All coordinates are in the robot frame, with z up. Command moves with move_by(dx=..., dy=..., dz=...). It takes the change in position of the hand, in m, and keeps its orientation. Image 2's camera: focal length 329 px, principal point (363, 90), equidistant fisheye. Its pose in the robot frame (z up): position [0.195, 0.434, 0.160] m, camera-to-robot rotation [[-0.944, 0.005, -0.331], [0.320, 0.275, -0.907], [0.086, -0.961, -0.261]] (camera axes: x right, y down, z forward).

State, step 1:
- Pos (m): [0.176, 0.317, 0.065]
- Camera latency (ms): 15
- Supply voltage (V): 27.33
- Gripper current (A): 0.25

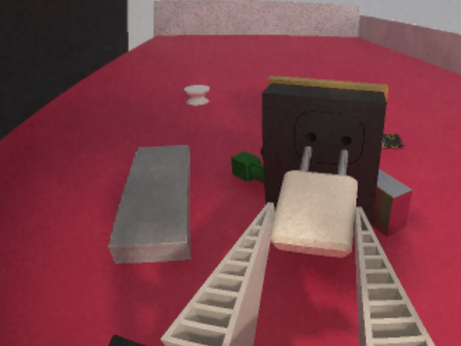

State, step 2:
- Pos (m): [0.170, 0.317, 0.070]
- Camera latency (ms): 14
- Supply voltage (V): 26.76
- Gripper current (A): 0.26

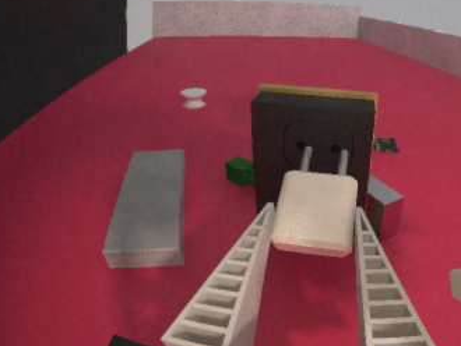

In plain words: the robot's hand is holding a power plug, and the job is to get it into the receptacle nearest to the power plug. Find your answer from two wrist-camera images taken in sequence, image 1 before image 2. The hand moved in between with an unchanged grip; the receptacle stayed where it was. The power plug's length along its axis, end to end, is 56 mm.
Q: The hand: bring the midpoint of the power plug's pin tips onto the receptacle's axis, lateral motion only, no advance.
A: move_by(dx=0.005, dy=-0.002, dz=-0.001)
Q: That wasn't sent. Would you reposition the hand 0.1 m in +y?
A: move_by(dx=0.000, dy=0.100, dz=0.000)
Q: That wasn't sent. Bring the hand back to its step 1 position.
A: move_by(dx=0.006, dy=0.000, dz=-0.005)
